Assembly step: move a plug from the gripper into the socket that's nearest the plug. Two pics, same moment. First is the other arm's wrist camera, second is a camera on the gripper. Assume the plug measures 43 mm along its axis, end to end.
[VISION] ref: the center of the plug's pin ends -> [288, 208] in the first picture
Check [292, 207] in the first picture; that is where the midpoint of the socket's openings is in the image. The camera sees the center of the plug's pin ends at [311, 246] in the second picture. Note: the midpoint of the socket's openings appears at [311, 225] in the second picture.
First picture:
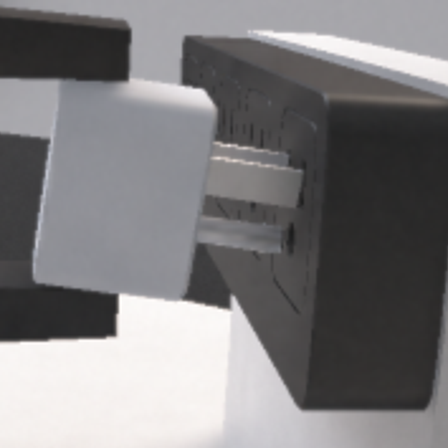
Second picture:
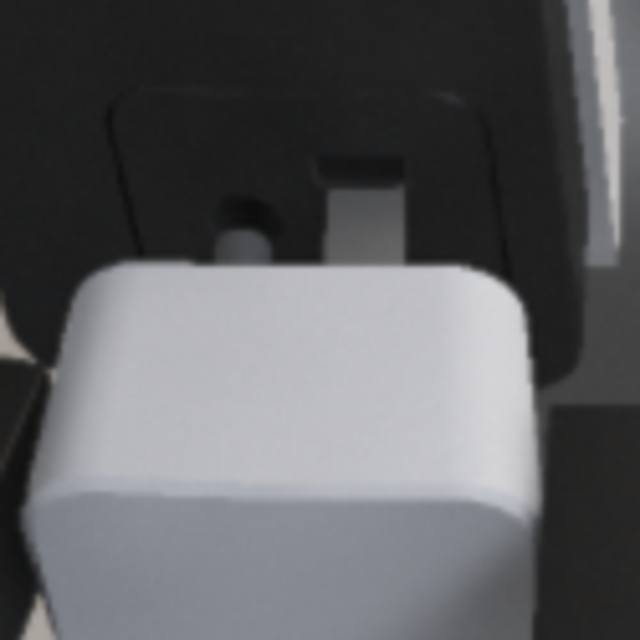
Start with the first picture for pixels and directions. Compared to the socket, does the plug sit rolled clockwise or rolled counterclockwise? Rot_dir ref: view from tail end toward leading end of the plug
Clockwise
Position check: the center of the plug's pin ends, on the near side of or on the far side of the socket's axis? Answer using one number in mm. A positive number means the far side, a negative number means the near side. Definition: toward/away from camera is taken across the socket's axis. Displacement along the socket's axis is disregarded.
-1.6
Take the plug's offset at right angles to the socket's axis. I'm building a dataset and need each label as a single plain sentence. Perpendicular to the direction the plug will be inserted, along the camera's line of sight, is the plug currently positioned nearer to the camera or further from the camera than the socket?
It is positioned nearer to the camera.
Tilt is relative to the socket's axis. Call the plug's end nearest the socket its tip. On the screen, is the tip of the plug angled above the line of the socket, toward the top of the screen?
No
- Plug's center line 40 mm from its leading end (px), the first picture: [61, 175]
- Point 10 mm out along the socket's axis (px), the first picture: [237, 205]
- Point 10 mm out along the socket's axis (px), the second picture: [293, 296]
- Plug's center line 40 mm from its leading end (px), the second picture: [290, 576]
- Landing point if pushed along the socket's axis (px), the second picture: [313, 238]
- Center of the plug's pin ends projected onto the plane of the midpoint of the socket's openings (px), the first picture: [294, 209]
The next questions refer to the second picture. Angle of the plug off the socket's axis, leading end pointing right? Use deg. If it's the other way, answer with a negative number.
-6
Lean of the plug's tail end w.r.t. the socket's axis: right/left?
Right
